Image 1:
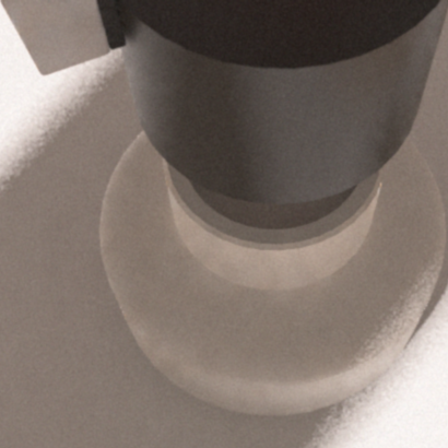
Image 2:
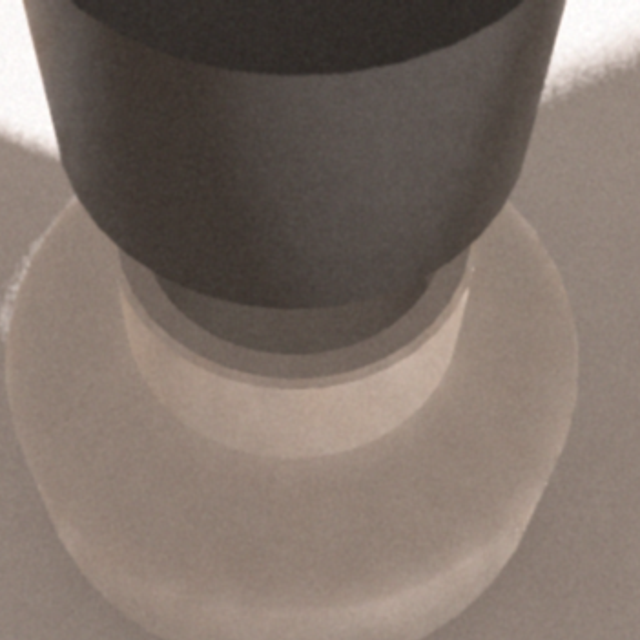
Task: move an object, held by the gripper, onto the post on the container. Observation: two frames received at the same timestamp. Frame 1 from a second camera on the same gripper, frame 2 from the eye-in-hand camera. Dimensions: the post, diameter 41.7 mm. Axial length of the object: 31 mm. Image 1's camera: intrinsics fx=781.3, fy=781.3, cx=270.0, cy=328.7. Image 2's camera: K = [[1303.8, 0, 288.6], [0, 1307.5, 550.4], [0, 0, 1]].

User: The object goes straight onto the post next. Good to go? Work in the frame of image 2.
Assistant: Yes. It's lined up and straight, so slide it straight on.
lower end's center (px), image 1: (276, 79)
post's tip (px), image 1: (274, 148)
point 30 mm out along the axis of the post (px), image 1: (276, 32)
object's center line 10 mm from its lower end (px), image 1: (277, 35)
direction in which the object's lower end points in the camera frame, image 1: [-0.01, 0.36, 0.93]
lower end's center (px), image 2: (292, 105)
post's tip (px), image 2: (293, 221)
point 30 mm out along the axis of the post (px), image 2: (296, 23)
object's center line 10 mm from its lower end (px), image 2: (293, 30)
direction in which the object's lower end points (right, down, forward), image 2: [-0.01, 0.36, 0.93]
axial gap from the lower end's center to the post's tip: 19.1 mm
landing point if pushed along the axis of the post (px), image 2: (291, 221)
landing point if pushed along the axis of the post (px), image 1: (275, 147)

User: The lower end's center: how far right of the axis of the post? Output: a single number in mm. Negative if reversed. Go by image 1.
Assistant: 0.2
